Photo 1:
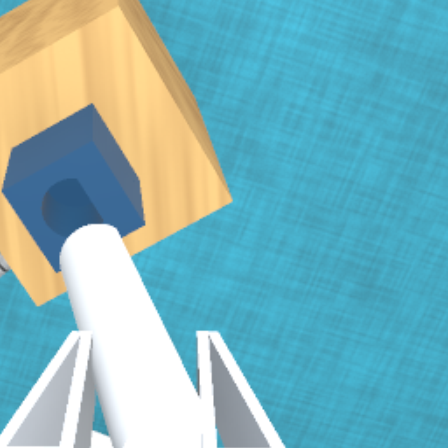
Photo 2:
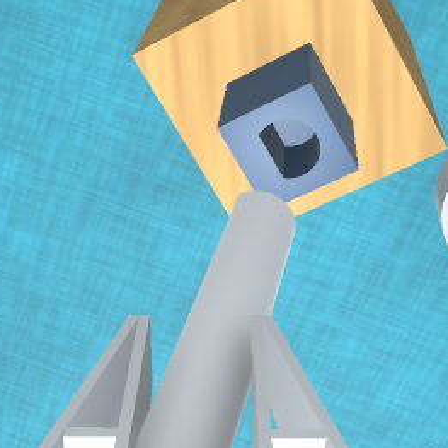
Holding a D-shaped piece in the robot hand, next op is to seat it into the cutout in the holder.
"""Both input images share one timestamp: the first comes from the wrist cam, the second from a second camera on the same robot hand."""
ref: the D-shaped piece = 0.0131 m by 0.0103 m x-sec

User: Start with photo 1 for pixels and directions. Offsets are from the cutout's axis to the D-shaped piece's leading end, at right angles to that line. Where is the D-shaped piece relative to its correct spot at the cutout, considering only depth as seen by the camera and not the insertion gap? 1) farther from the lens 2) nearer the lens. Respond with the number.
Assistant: 2

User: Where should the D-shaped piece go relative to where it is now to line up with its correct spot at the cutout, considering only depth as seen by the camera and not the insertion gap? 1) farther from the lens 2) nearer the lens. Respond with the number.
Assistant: 1

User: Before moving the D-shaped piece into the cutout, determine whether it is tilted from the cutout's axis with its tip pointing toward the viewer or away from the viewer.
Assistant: away

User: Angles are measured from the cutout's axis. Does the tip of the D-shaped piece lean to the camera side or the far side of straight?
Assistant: It leans to the far side, by 4°.

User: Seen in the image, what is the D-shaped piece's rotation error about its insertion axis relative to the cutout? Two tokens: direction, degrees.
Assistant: clockwise 29

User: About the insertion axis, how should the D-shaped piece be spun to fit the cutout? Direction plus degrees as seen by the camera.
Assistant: CCW 29°

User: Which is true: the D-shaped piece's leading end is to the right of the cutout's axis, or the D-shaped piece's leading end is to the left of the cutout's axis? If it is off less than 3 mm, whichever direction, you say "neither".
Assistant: right

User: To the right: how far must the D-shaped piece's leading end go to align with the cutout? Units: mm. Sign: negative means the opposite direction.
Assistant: -4.4

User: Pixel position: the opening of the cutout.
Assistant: (74, 208)

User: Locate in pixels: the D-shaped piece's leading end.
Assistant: (96, 258)

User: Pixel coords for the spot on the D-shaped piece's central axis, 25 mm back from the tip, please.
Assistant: (120, 319)

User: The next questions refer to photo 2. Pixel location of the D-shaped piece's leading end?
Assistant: (259, 222)

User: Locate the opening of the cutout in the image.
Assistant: (287, 149)

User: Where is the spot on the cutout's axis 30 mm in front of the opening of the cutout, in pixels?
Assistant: (284, 219)

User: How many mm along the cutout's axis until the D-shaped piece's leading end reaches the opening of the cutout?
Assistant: 27.7 mm

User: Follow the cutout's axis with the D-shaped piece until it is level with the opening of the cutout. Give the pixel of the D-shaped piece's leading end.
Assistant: (265, 157)

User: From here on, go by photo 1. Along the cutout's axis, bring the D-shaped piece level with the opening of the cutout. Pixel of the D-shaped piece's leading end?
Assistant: (95, 198)
